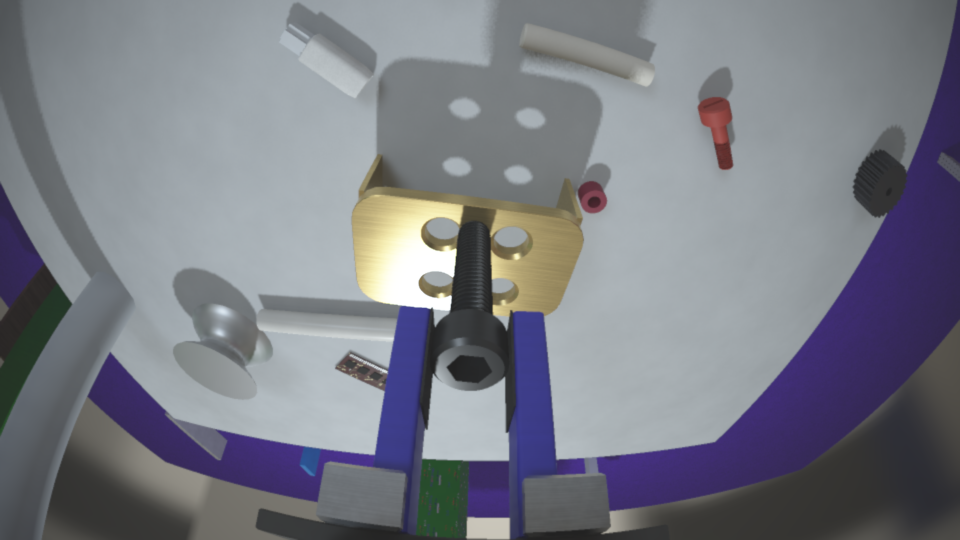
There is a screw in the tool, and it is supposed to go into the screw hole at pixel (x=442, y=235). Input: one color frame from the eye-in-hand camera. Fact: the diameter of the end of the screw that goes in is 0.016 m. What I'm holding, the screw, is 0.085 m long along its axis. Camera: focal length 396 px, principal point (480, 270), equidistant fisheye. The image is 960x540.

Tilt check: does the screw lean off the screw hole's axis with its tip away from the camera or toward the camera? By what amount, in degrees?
Away, 8°
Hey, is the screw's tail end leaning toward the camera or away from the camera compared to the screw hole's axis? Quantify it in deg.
Toward, 8°
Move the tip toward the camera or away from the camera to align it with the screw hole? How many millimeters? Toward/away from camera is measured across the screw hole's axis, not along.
Away, 3.2 mm
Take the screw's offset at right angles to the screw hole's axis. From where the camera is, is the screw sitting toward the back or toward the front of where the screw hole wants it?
front
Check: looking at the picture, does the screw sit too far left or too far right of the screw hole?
Too far right
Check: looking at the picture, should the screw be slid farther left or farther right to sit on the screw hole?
Farther left
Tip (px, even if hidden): (474, 234)
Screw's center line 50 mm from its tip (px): (471, 299)
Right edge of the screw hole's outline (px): (459, 236)
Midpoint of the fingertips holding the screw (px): (470, 327)
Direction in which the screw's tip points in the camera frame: [0.01, -0.56, 0.83]
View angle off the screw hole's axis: 37°
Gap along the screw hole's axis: 1.1 mm
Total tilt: 8°
